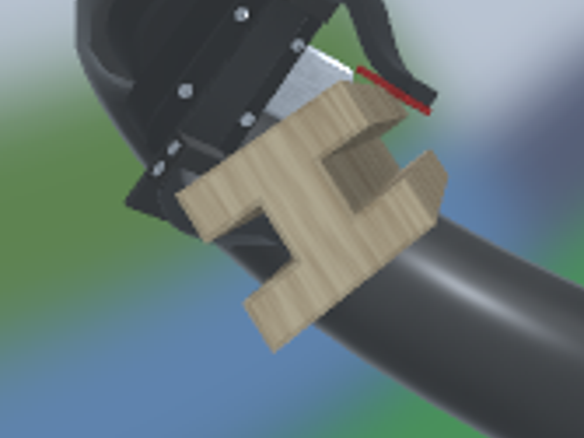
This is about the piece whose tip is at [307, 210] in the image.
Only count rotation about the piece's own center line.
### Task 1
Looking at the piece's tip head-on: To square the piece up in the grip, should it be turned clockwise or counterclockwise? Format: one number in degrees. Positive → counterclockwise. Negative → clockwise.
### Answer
24
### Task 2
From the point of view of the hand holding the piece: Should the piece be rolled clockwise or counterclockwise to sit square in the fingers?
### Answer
clockwise
